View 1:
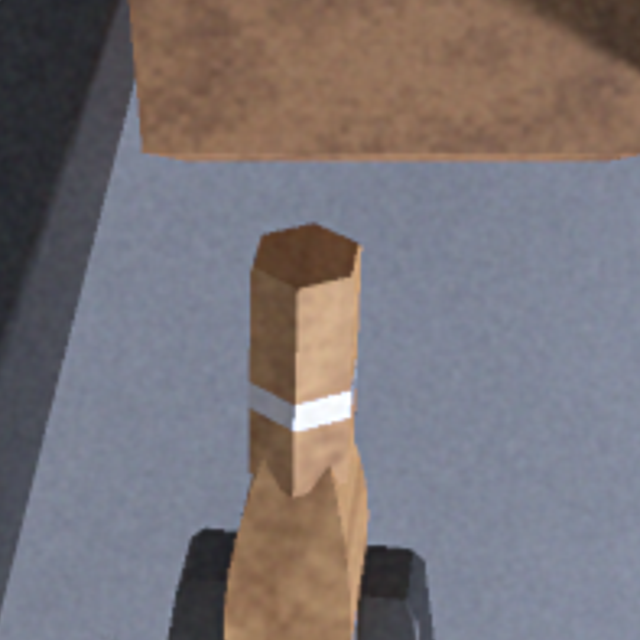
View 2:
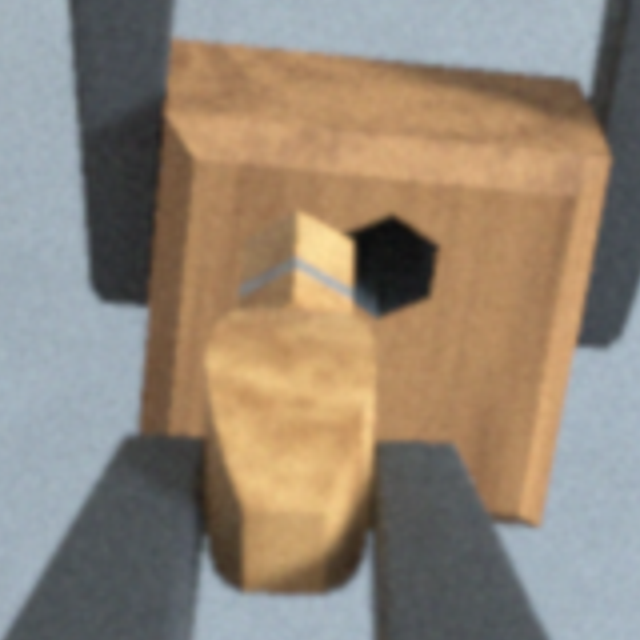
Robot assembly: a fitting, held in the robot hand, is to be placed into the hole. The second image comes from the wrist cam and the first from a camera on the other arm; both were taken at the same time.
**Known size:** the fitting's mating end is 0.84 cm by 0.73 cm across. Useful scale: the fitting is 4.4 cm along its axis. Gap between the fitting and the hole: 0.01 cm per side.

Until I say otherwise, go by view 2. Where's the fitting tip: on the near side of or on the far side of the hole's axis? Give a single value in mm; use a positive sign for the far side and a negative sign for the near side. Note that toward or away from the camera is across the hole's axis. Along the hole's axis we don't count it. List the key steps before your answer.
View 2: leading end at [297, 266], hole at [385, 266]
View 1: leading end at [306, 254], hole at [410, 100]
Let g be the gap along the axis, d the offset away from view 2's camera, and s the offset to the right in view 2
s ≈ -6.3 mm
In view 2 it looks -0.9 mm out along the axis: 0.4 g + 0.92 d + 0.04 s = -0.9
In view 1 it looks 10.7 mm out along the axis: 0.83 g - 0.55 d + 0.12 s = 10.7
Solving: g = 10.4 mm, d = -5.2 mm
=> -5.2
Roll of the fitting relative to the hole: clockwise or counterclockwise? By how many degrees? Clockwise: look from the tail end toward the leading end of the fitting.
5 degrees counterclockwise
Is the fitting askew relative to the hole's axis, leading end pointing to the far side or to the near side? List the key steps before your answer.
If it were straight, the fitting would be seen about 23° from end-on
It's seen about 20° from end-on
Its tail end leans 23 - 20 = 3° to the near side, so its leading end points to the far side
=> Far side
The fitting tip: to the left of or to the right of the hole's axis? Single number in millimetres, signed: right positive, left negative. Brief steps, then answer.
Leading end at [297, 266], hole at [385, 266]
Gap along the axis ≈ 10.4 mm
Pushed straight in, it lands at [294, 210]
Its miss has a component of 85.3 px left
Scale that way ≈ 13.56 px/mm
Offset = 85.3 / 13.56 = 6.3 mm
=> -6.3
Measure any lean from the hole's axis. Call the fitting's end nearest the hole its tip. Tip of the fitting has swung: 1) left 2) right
2
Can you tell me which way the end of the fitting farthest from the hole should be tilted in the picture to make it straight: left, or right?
Right
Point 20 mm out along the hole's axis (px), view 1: [410, 325]
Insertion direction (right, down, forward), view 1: [0.00, -0.88, -0.48]
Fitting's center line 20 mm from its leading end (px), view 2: [292, 376]
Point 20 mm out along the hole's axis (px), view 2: [402, 386]
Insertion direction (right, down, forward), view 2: [-0.02, -0.48, 0.88]
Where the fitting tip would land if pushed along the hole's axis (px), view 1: [302, 132]
